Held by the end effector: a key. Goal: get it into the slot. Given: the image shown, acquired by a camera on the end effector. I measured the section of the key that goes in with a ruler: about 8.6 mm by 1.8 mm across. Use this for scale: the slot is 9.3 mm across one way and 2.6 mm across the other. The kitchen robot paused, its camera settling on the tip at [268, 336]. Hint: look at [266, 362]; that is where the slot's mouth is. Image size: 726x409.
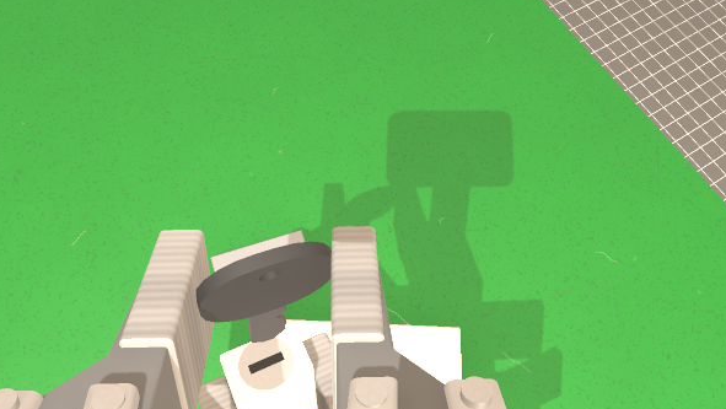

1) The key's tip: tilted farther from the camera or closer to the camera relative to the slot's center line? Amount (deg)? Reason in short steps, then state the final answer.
Tip at [268, 336]
50 mm back along its center line: [267, 264]
If it were straight, that would be at [242, 212]
The difference has a component of 50.8 px closer to the camera
At about 4.38 px/mm, that's 50.8 / 4.38 = 11.6 mm
Its rear end leans asin(11.6 / 50) = 13° that way, so its tip points farther from the camera
Answer: Farther, 13 deg
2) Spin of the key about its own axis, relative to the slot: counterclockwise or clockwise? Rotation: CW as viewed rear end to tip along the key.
Clockwise
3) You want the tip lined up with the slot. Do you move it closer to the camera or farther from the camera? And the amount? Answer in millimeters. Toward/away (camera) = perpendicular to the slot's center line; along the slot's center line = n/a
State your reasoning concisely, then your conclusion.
Tip at [268, 336], slot at [266, 362]
Gap along the axis ≈ 13.2 mm
Pushed straight in, it lands at [272, 359]
Its miss has a component of 0.9 px farther from the camera
Scale that way ≈ 3.57 px/mm
Offset = 0.9 / 3.57 = 0.3 mm
Answer: Closer, 0.3 mm
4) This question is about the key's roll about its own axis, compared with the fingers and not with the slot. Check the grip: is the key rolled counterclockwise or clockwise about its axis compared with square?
Counterclockwise
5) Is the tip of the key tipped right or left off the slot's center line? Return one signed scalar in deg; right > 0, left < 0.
-3
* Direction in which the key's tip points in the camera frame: [-0.12, 0.50, 0.86]
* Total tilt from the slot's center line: 14 deg
